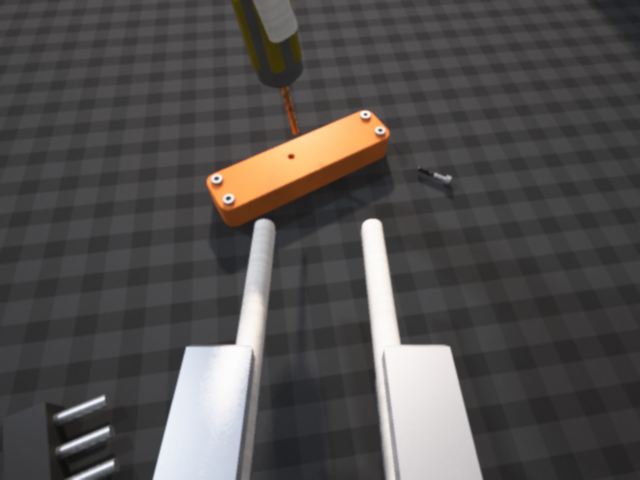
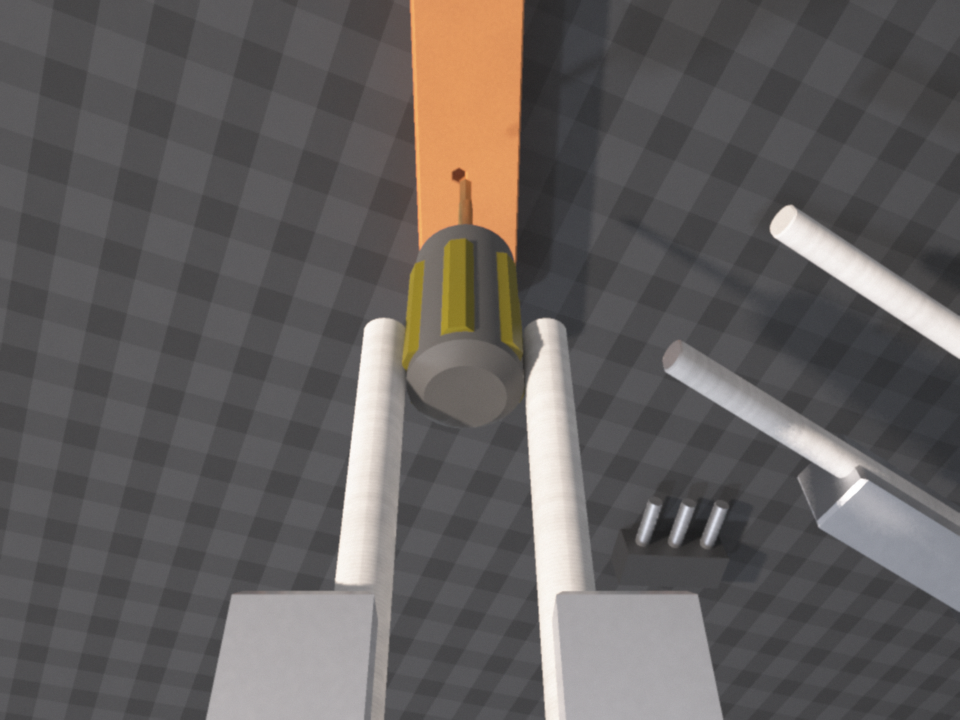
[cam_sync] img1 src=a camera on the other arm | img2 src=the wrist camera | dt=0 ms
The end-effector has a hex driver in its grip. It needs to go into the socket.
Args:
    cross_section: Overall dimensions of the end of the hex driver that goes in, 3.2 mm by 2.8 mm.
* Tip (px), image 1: (296, 132)
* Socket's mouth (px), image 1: (291, 156)
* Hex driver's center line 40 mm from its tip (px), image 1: (277, 60)
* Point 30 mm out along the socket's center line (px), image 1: (287, 112)
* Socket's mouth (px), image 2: (459, 175)
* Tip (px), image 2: (465, 184)
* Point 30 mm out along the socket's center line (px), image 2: (470, 223)
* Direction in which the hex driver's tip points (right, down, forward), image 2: [0.00, -0.63, 0.77]
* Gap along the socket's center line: 15.5 mm
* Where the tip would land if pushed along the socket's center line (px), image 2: (460, 162)
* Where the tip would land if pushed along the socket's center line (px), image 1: (297, 154)
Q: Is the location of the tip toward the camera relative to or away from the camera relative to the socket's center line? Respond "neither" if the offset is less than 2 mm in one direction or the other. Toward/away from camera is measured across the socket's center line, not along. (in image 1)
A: neither
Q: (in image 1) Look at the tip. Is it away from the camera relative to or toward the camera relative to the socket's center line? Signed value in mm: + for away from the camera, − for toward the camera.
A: 1.3
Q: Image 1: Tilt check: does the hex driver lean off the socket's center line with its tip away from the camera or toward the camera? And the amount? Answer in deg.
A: Toward, 1°
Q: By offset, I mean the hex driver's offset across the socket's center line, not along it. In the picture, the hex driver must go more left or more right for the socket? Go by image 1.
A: More left
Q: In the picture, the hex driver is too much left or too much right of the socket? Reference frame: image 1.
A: Too much right
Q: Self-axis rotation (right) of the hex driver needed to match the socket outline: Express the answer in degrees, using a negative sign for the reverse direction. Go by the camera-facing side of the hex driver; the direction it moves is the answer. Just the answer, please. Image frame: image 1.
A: 0
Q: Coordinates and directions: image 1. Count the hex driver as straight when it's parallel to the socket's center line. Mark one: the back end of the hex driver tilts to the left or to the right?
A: left
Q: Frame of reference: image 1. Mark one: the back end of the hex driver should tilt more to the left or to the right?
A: right
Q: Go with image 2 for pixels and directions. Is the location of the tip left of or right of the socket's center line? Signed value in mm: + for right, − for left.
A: 1.0
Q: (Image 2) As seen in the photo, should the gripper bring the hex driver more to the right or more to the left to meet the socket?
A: It should bring it more to the left.
